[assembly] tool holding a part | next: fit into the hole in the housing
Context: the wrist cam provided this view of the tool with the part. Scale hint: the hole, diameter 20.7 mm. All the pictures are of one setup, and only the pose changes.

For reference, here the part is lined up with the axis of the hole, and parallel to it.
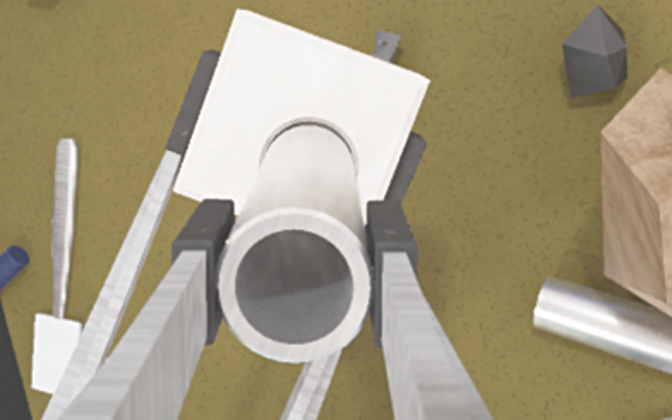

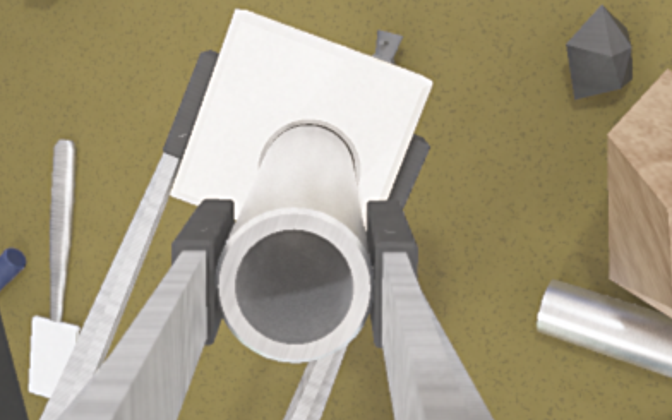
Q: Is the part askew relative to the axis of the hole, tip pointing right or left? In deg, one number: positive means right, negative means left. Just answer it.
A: 0
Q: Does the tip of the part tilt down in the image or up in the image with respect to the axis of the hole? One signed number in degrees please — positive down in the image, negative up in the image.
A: 0
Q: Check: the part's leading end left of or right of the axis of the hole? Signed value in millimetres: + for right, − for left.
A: -0.3
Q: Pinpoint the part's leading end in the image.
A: [308, 170]
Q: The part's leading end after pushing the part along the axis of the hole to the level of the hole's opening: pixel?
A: [308, 170]
